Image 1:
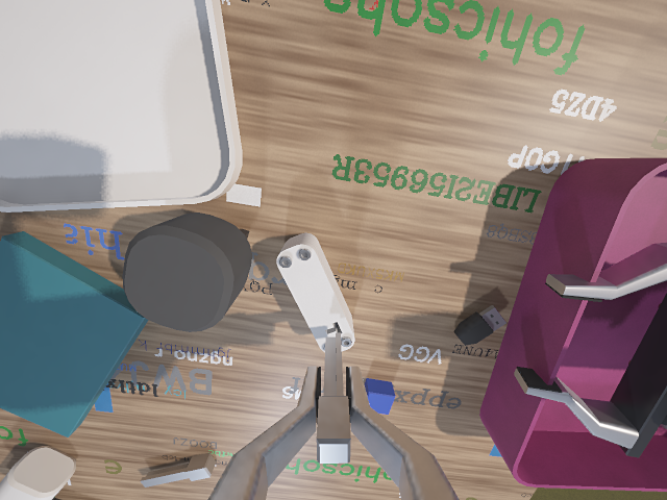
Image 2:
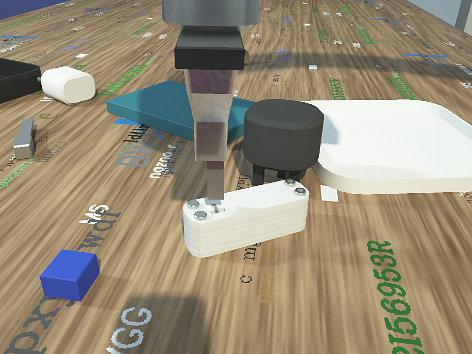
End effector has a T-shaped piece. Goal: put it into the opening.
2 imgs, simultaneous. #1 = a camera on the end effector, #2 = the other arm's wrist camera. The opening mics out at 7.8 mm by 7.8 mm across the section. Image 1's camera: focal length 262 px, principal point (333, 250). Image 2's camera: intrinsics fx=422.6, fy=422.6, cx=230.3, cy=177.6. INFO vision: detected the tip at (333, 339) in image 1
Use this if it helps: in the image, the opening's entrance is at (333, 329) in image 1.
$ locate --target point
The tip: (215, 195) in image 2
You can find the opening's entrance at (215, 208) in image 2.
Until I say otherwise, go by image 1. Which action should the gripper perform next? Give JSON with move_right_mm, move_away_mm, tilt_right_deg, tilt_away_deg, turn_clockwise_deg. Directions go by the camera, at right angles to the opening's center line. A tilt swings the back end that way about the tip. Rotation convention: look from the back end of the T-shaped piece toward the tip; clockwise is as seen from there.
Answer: {"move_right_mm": 0.0, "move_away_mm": -0.1, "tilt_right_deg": 0, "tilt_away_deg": 0, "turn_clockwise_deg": -22}
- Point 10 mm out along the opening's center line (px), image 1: (333, 342)
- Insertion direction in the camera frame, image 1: [0.00, -0.33, 0.95]
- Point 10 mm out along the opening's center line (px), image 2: (215, 190)
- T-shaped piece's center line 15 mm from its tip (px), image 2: (215, 167)
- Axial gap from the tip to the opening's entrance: 0.73 cm
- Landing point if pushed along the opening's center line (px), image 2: (215, 208)
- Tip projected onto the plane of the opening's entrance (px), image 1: (333, 330)
